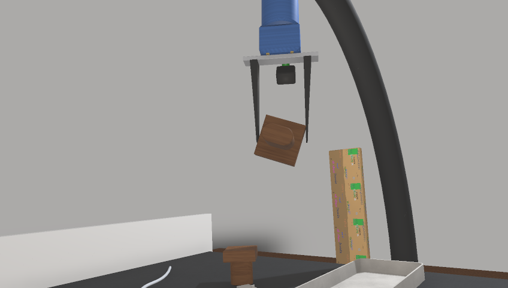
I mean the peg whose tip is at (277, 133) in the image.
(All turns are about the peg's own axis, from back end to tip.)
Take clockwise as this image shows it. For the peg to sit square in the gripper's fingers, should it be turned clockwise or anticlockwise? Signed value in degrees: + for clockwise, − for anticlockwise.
-18

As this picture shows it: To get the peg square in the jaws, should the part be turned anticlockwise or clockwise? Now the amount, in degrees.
Anticlockwise, 18 degrees

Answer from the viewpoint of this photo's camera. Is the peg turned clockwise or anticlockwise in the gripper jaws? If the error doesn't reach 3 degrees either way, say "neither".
Clockwise

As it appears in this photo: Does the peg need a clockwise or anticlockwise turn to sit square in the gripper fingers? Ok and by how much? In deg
Anticlockwise, 18 degrees
